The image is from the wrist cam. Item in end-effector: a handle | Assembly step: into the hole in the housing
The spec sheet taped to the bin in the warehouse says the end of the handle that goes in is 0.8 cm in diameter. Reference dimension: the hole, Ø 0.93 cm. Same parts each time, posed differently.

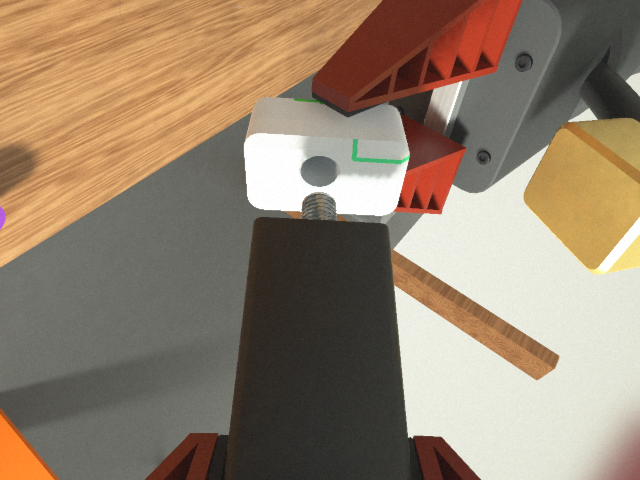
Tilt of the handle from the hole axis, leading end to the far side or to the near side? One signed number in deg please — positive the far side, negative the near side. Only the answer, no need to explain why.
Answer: 0
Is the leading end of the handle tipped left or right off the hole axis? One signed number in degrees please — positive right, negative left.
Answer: 0
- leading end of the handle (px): (319, 204)
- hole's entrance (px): (319, 173)

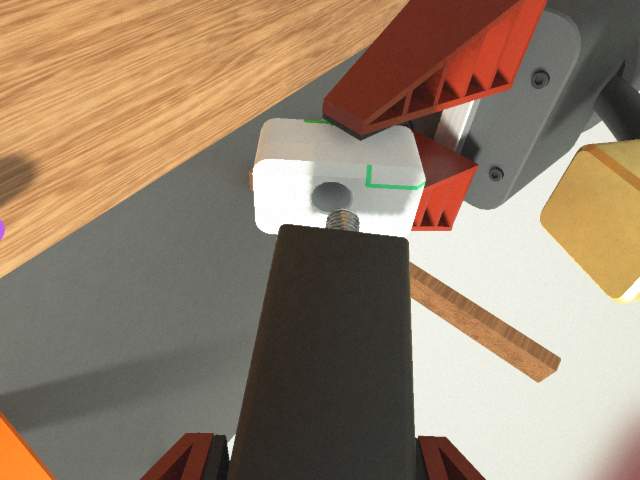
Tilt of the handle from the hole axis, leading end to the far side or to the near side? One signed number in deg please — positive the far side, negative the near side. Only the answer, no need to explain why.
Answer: 5
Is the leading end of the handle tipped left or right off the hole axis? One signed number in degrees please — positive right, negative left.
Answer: 5
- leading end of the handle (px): (343, 220)
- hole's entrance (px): (331, 199)

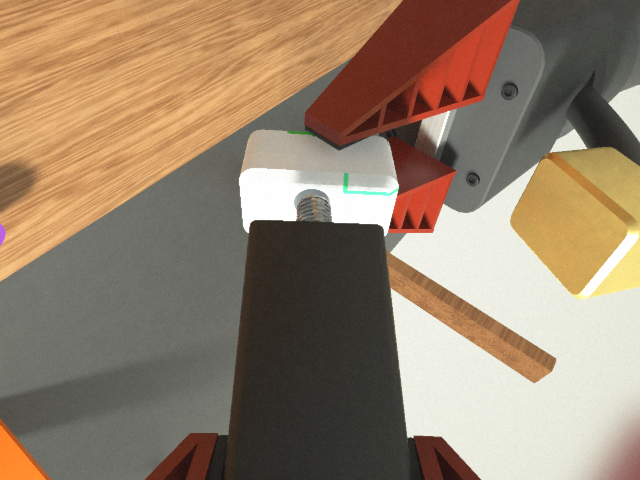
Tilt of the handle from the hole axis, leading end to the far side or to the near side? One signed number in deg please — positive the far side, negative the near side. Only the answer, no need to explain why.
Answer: 1
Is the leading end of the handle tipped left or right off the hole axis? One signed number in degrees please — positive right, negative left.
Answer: -1
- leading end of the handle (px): (313, 207)
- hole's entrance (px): (312, 204)

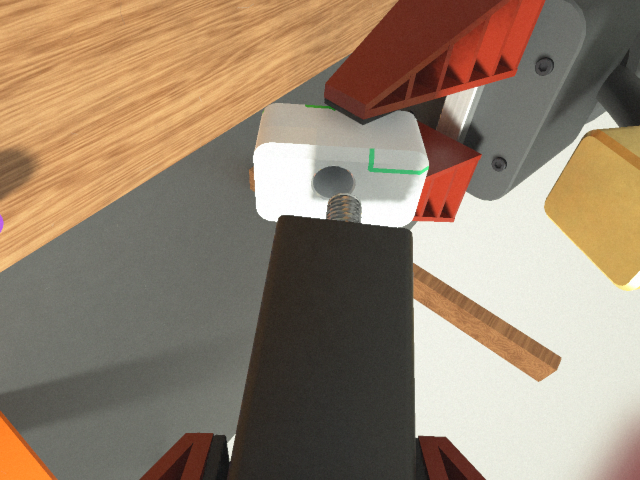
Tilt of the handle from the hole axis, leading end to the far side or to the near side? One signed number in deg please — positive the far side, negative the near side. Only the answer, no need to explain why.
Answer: 0
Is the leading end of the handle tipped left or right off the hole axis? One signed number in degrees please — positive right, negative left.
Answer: 5
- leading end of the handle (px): (344, 205)
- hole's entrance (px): (333, 184)

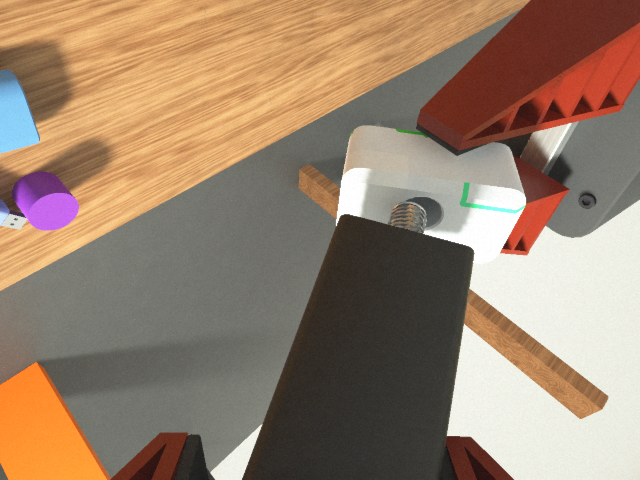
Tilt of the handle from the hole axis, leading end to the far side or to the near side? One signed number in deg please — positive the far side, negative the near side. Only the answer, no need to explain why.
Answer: 2
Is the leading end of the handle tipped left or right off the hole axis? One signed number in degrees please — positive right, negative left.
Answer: 9
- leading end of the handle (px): (409, 214)
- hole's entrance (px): (420, 214)

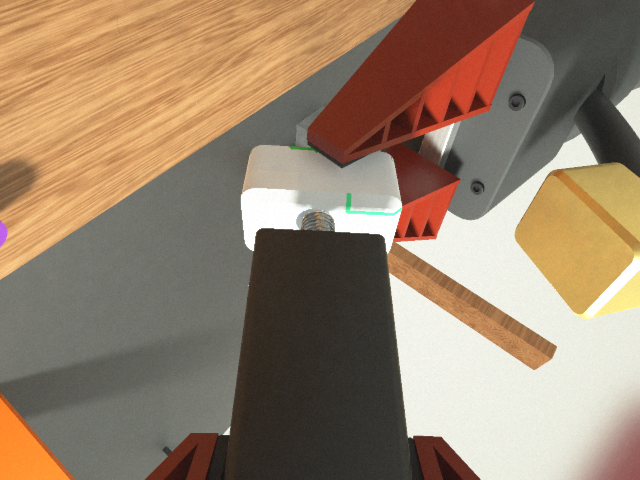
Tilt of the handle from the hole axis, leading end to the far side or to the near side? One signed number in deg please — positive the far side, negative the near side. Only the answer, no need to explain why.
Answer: 8
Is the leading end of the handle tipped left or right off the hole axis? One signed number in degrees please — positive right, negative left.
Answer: 0
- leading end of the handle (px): (318, 222)
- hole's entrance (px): (314, 223)

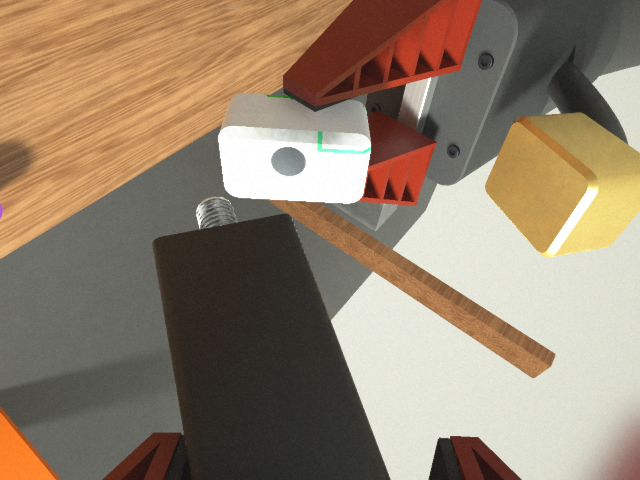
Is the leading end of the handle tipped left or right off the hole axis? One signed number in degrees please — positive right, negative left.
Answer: -20
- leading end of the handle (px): (214, 209)
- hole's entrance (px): (288, 162)

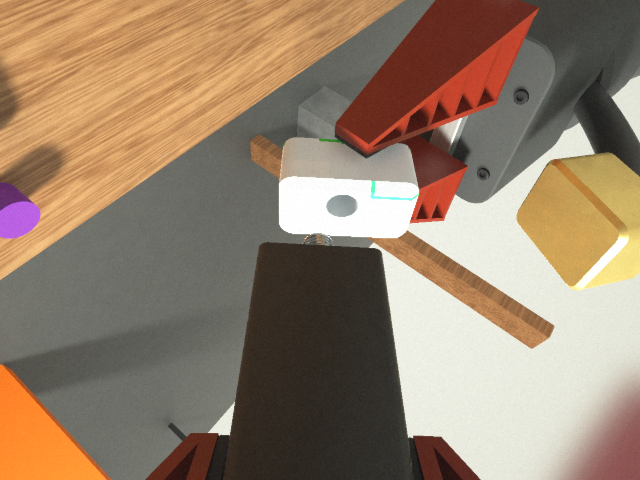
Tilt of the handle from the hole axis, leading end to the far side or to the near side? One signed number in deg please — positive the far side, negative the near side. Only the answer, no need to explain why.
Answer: 17
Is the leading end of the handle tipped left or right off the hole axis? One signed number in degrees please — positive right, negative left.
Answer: -1
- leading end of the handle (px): (318, 245)
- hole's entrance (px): (342, 207)
